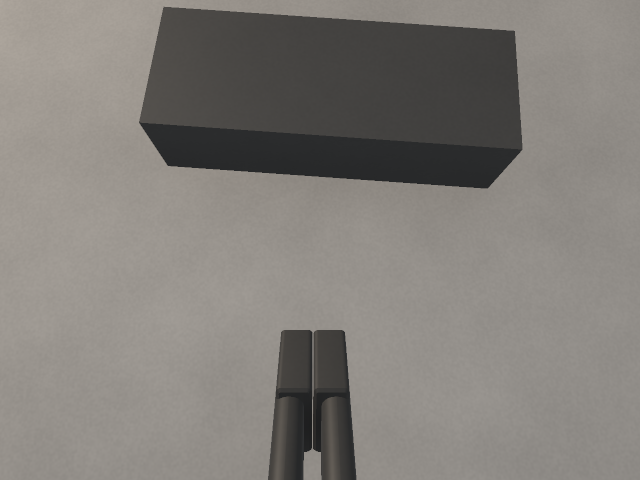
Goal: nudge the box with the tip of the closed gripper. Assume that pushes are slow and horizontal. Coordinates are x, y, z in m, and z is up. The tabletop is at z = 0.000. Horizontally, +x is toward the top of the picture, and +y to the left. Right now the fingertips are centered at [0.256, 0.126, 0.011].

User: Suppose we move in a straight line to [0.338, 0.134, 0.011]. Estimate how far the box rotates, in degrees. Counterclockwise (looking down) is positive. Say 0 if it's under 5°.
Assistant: -44

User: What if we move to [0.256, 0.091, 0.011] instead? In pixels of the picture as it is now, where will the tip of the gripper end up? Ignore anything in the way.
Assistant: [487, 360]
